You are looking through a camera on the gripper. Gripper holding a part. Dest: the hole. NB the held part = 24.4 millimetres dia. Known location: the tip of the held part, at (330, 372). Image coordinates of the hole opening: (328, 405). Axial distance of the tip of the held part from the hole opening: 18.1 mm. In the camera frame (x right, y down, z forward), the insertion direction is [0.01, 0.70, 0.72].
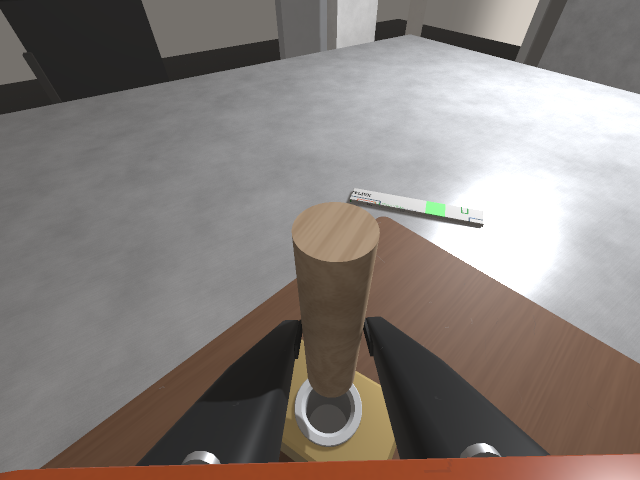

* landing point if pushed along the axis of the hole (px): (330, 384)
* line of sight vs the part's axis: 21 degrees
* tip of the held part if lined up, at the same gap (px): (328, 394)

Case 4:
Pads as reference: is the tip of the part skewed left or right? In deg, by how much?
left, 2 degrees
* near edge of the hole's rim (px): (327, 432)
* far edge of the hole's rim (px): (328, 381)

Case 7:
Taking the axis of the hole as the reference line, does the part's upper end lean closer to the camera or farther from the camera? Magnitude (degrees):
farther, 1 degree

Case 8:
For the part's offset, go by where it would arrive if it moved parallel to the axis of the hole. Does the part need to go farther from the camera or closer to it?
Closer to the camera, by 11 mm.

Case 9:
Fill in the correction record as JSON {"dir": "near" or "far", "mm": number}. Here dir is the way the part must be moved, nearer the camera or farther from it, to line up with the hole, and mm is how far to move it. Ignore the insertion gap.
{"dir": "near", "mm": 11}
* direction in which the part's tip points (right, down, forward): [0.01, 0.71, 0.71]
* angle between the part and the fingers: 54 degrees
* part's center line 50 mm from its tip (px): (332, 322)
